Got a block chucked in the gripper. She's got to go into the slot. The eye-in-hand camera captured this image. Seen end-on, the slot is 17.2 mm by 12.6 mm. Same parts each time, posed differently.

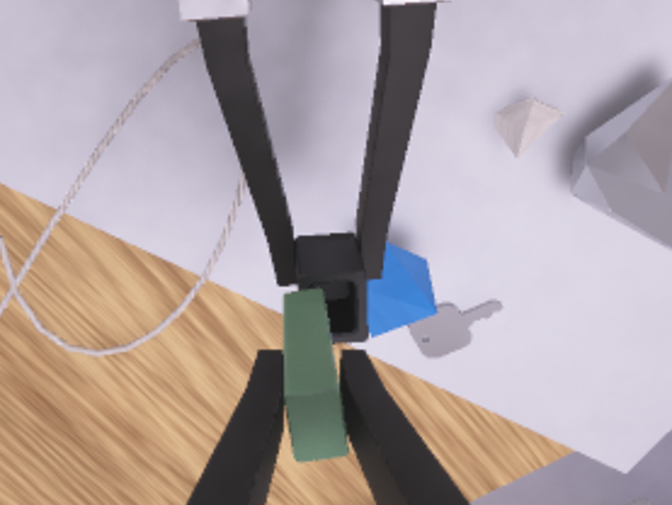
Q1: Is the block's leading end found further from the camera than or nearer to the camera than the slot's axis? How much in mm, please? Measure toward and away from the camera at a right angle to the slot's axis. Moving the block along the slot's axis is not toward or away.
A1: further, 0.1 mm
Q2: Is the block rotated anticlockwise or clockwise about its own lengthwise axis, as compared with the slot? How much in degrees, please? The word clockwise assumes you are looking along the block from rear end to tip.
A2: anticlockwise, 5°
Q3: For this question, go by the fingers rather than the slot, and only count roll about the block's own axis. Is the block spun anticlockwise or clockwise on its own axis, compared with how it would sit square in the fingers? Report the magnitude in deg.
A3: anticlockwise, 9°
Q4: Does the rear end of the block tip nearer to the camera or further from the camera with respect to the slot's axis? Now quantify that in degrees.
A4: nearer, 8°
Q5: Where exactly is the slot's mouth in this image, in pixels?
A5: (333,309)
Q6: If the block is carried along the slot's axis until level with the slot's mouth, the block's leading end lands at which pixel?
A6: (306,313)
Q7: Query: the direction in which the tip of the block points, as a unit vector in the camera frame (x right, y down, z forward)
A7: [0.00, -0.24, 0.97]

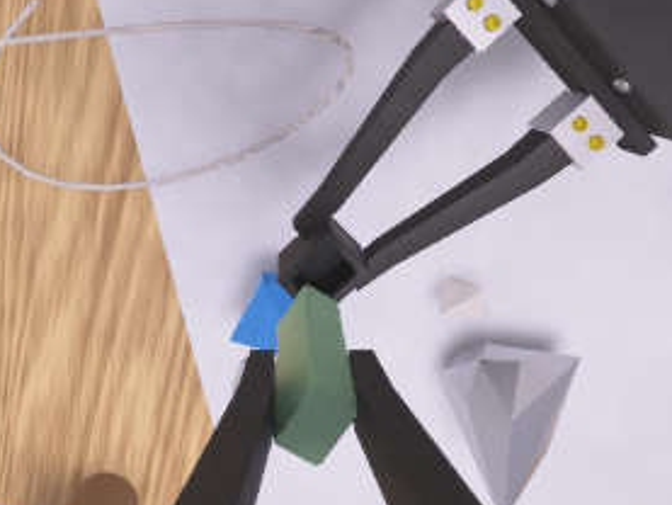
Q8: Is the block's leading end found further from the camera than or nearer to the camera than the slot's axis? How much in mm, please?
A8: further, 1.4 mm
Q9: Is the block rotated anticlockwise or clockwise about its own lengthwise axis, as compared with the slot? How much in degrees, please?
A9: anticlockwise, 14°
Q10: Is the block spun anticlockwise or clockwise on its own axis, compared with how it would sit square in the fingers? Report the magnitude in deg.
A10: clockwise, 31°
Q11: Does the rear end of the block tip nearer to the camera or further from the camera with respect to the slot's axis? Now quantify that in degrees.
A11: 0°
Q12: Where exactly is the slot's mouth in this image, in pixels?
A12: (324,277)
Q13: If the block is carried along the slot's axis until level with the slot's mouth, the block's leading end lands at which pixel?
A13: (304,284)
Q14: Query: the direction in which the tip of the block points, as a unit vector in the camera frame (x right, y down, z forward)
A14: [0.01, -0.24, 0.97]

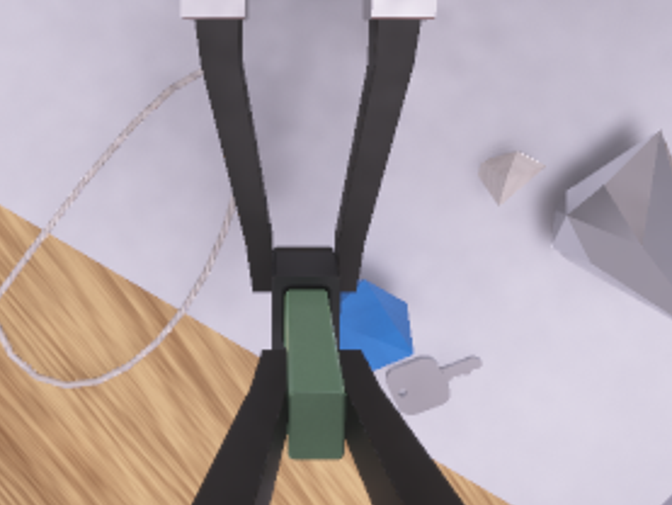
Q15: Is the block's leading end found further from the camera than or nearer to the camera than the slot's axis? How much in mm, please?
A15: 0.0 mm
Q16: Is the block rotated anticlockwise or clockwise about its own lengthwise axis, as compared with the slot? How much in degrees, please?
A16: 0°
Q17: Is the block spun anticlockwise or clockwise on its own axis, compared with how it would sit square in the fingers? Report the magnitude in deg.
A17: 0°
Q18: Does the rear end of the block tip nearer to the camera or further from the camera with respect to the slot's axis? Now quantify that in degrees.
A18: 0°
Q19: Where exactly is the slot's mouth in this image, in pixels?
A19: (306,315)
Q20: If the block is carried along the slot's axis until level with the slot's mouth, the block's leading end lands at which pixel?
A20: (306,315)
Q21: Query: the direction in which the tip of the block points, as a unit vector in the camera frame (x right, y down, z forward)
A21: [0.00, -0.24, 0.97]

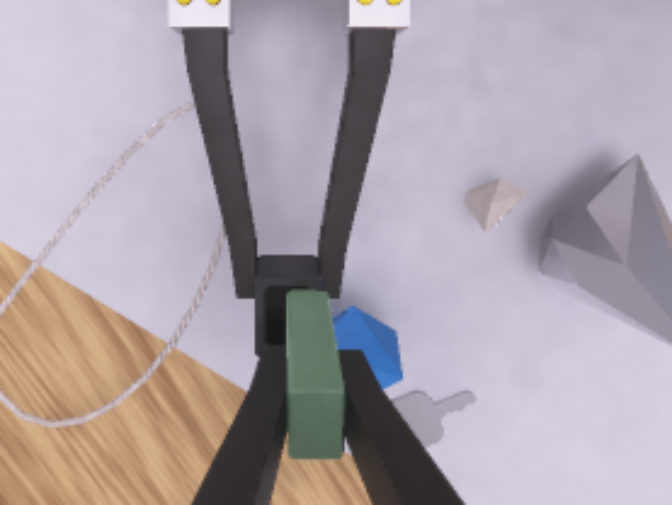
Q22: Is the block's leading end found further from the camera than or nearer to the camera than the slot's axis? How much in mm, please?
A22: 0.0 mm
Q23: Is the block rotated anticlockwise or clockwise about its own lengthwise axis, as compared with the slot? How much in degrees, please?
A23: 0°
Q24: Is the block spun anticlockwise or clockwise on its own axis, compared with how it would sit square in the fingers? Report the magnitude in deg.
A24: 0°
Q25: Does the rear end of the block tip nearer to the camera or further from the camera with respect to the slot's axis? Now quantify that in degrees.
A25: further, 6°
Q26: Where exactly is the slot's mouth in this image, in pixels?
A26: (288,317)
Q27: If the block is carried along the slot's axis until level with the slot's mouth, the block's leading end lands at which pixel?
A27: (307,315)
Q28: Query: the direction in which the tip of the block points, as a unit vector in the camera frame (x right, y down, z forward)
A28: [0.01, -0.23, 0.97]

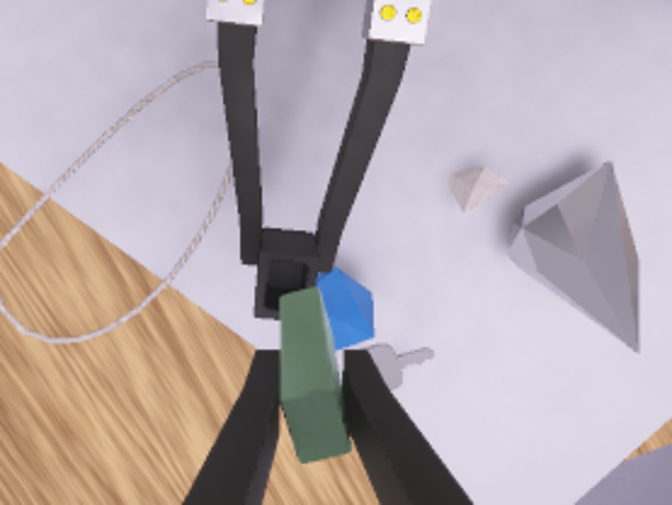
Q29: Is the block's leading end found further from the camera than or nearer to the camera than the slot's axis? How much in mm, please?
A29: nearer, 3.4 mm
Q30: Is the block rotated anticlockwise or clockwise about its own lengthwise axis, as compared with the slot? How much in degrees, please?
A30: anticlockwise, 22°
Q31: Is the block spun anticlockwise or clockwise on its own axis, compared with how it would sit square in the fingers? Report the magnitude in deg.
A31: anticlockwise, 16°
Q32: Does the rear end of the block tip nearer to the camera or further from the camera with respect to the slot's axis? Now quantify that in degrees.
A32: nearer, 1°
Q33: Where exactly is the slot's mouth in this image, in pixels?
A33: (286,287)
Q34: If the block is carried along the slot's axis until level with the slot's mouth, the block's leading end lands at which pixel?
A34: (301,277)
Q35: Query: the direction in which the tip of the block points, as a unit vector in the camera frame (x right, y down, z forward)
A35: [0.00, -0.24, 0.97]

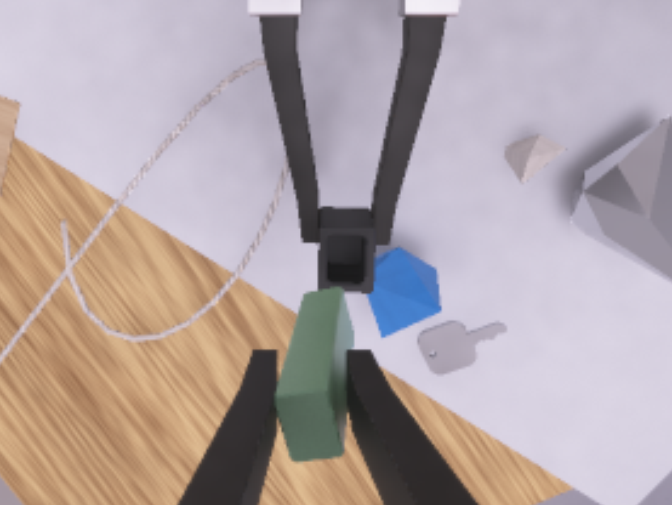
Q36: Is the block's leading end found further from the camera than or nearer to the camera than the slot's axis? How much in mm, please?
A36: further, 0.6 mm
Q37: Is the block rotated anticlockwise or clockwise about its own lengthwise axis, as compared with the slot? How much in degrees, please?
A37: anticlockwise, 15°
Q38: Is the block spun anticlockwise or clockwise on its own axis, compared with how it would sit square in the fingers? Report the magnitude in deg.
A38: anticlockwise, 15°
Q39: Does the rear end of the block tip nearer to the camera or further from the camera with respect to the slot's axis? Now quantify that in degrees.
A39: 0°
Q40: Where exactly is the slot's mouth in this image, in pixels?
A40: (346,260)
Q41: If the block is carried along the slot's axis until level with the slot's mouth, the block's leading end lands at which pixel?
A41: (327,263)
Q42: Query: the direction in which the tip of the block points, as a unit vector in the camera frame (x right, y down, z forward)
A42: [0.16, -0.25, 0.96]
